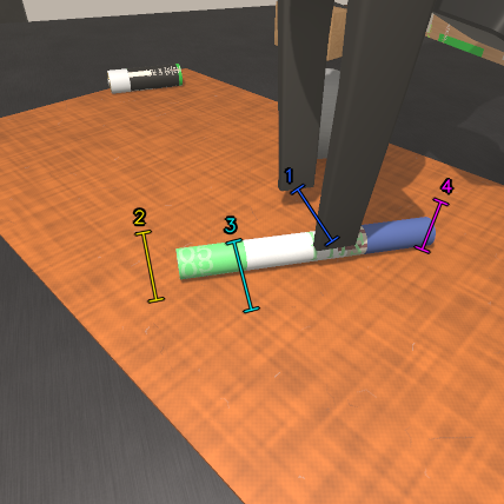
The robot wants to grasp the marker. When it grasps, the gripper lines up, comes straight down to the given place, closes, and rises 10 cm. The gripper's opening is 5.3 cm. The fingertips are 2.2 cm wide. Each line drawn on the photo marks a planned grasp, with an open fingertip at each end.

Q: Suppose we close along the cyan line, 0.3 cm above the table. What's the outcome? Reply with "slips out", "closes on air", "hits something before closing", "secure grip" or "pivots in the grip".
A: secure grip
